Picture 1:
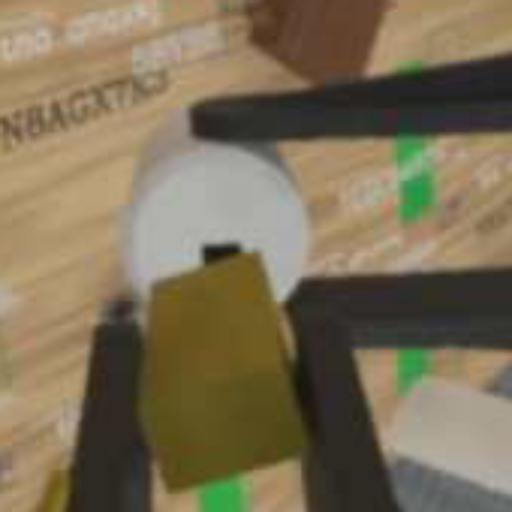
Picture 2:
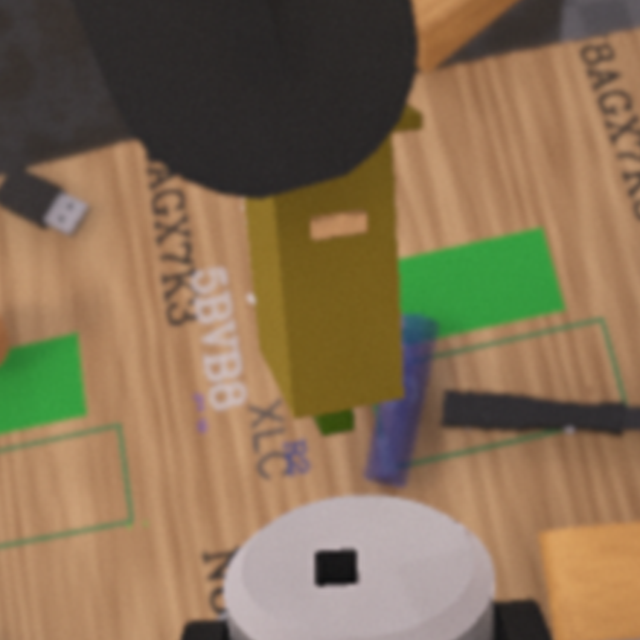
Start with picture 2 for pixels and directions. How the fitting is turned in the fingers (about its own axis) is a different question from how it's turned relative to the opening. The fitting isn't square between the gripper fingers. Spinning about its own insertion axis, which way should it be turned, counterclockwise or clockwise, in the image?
clockwise
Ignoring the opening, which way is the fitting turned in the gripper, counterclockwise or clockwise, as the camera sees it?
It's turned counterclockwise in the gripper.
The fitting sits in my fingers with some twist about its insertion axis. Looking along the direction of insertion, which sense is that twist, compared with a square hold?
Counterclockwise
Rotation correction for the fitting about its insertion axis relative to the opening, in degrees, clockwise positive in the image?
+14.3
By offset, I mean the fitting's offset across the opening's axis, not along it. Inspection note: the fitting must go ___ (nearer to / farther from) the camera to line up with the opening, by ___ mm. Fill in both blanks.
Nearer to, 1.1 mm
